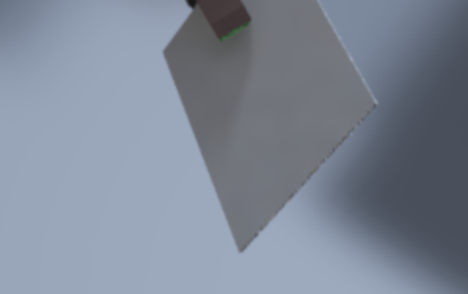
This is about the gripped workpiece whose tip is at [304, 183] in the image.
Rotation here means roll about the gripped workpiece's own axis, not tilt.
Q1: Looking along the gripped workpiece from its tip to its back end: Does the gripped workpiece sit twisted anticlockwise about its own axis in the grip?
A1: Yes

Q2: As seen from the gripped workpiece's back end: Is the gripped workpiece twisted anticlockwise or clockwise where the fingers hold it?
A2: Clockwise
